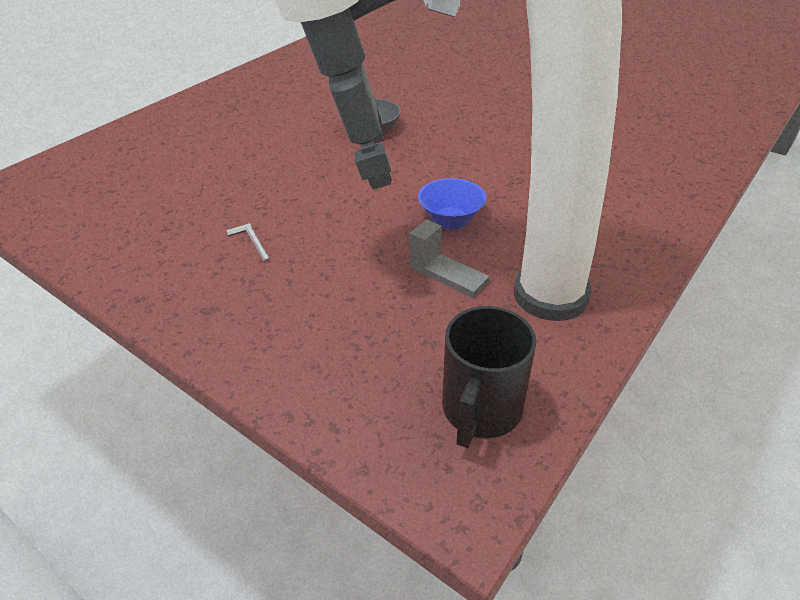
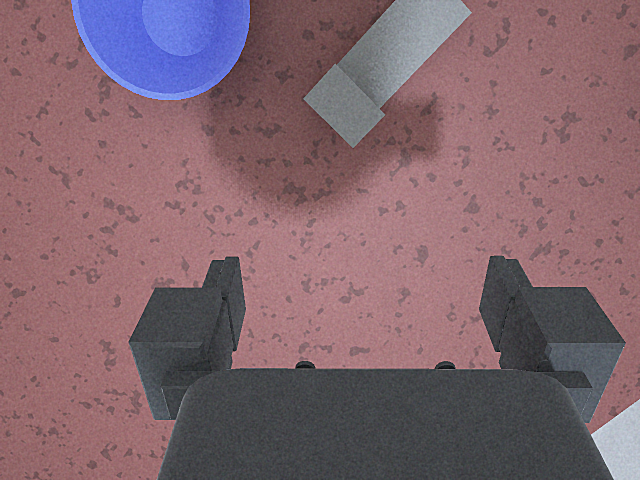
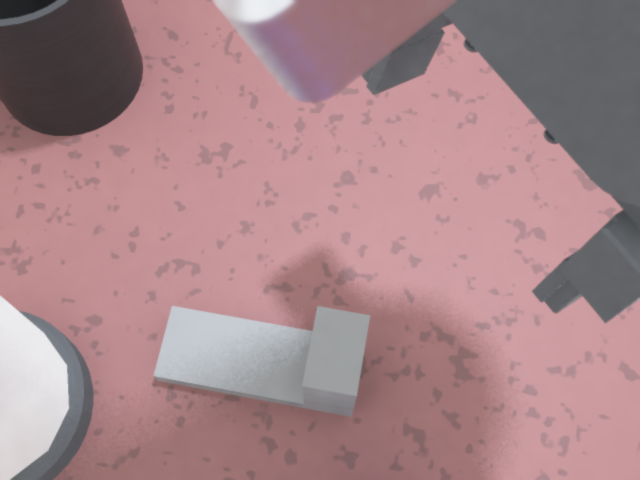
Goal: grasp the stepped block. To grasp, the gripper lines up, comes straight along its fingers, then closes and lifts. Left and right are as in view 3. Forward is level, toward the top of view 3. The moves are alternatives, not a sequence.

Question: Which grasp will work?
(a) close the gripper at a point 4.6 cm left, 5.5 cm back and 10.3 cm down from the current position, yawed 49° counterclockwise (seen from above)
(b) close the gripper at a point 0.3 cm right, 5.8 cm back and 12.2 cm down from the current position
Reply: (a)

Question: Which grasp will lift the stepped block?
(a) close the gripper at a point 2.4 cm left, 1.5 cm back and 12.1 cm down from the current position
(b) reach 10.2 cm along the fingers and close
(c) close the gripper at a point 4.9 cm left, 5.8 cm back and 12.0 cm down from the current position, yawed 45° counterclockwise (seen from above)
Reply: (c)

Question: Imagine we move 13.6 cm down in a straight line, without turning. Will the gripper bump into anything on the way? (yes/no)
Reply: no
